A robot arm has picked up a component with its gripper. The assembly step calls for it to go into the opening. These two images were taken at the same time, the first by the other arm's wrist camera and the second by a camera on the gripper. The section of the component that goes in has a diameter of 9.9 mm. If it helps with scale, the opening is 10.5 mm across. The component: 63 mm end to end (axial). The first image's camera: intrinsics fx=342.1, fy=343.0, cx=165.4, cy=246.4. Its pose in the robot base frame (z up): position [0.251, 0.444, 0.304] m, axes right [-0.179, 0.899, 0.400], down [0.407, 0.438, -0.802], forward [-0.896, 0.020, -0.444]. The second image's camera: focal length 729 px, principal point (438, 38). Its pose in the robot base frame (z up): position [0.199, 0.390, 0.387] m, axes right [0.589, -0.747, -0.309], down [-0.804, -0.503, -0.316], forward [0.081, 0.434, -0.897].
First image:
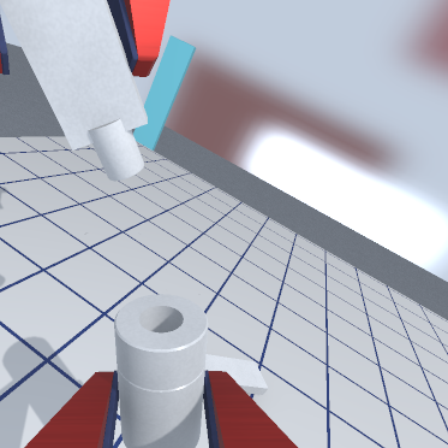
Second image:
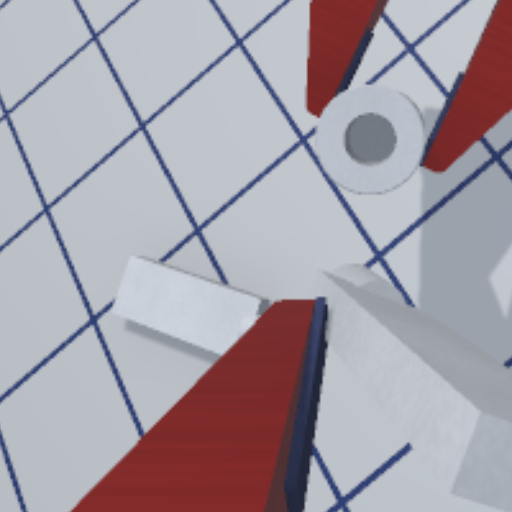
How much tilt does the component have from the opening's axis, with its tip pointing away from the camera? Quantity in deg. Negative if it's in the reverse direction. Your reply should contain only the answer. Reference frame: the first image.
9
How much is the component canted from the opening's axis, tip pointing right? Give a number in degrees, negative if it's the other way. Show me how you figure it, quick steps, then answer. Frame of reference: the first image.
Tip at (126, 171)
30 mm back along its center line: (71, 40)
If it were straight, that would be at (120, 32)
The difference has a component of 47.8 px left
At about 4.78 px/mm, that's 47.8 / 4.78 = 10.0 mm
Its back end leans asin(10.0 / 30) = 19° that way, so its tip points right
So: 19
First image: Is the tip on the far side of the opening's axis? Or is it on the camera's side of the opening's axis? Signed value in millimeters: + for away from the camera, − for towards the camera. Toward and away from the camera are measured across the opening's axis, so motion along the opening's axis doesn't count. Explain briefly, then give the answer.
Tip at (126, 171), opening at (161, 318)
Gap along the axis ≈ 29.8 mm
Pushed straight in, it lands at (130, 274)
Its miss has a component of 43.9 px away from the camera
Scale that way ≈ 2.07 px/mm
Offset = 43.9 / 2.07 = 21.2 mm
So: 21.2
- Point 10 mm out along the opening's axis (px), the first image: (161, 281)
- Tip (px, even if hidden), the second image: (349, 295)
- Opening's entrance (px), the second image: (370, 139)
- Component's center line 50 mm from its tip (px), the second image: (493, 422)
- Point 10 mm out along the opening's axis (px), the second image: (366, 142)
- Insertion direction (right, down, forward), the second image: [-0.02, 0.09, 1.00]
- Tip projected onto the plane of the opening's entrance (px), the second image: (365, 255)
